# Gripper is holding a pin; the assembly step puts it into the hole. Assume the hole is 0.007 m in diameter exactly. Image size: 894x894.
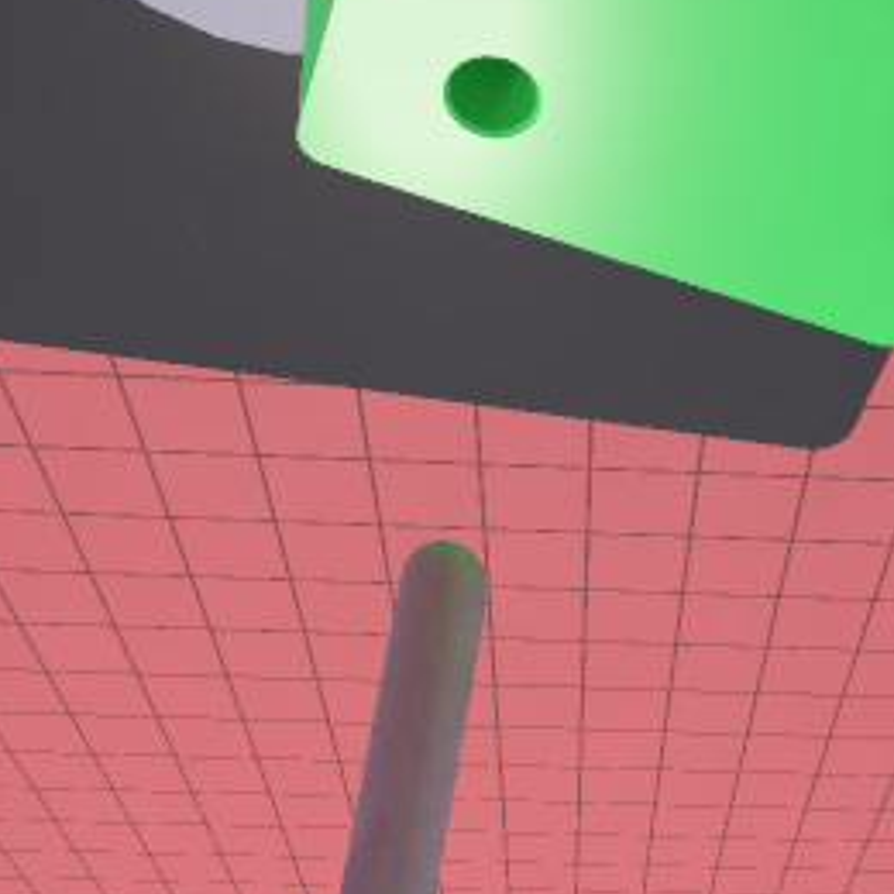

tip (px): (451, 549)
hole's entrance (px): (492, 98)
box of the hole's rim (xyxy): [448, 60, 536, 134]
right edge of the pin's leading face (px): (471, 552)
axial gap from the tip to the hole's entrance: 40.9 mm
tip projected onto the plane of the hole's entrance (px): (467, 96)
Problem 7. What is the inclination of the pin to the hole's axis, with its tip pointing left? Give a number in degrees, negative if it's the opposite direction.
-7
